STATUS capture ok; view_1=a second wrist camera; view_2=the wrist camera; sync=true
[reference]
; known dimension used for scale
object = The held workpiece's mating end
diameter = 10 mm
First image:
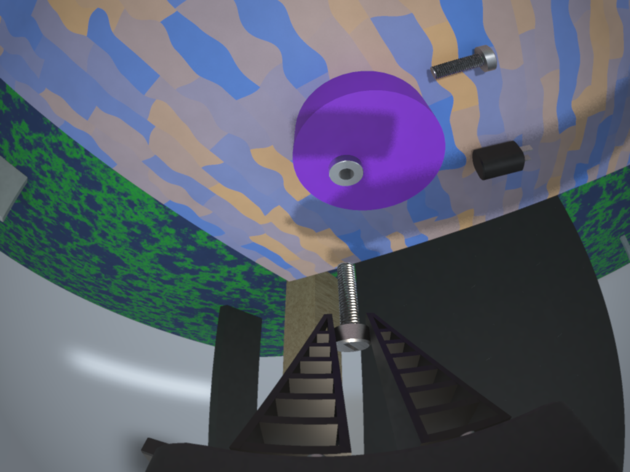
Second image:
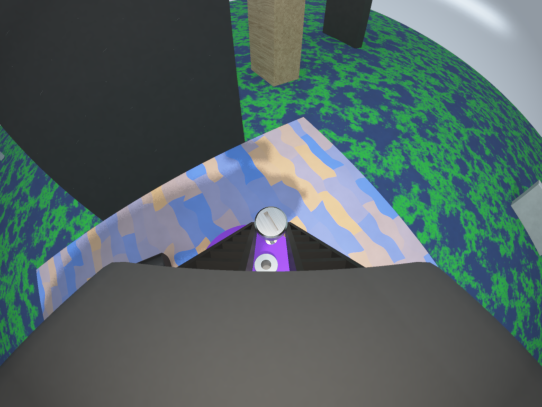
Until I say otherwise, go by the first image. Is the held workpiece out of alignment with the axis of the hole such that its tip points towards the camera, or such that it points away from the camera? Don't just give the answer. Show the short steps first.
Tip at [345, 266]
30 mm back along its center line: [349, 314]
If it were straight, that would be at [348, 317]
The difference has a component of 2.1 px towards the camera
At about 0.54 px/mm, that's 2.1 / 0.54 = 3.9 mm
Its back end leans asin(3.9 / 30) = 7° that way, so its tip points away from the camera
=> Away
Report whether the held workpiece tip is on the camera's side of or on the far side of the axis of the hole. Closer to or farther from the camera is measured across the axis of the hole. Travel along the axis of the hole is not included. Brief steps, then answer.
The first image: tip at [345, 266], hole at [346, 174]
The second image: tip at [271, 238], hole at [266, 264]
Let g be the gap along the axis, d the offset away from the first image's camera, and s the offset to the right in the first image
s ≈ -5.9 mm
In the first image it looks 51.1 mm out along the axis: 0.68 g + 0.73 d + 0.02 s = 51.1
In the second image it looks 19.7 mm out along the axis: 0.22 g + 0.97 d - 0.05 s = 19.7
Solving: g = 71.2 mm, d = 3.9 mm
=> Far side
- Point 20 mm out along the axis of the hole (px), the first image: [348, 194]
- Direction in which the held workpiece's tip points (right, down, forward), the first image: [0.00, -0.75, 0.66]
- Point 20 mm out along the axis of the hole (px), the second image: [265, 260]
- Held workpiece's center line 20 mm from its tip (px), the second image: [271, 232]
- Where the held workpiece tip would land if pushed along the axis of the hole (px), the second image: [271, 260]
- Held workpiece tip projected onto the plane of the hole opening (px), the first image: [338, 178]
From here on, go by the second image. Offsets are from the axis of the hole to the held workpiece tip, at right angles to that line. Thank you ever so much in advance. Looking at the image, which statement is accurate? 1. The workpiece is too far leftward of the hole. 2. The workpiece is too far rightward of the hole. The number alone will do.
2
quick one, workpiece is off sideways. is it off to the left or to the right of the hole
to the right
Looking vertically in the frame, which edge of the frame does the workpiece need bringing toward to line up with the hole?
The bottom edge
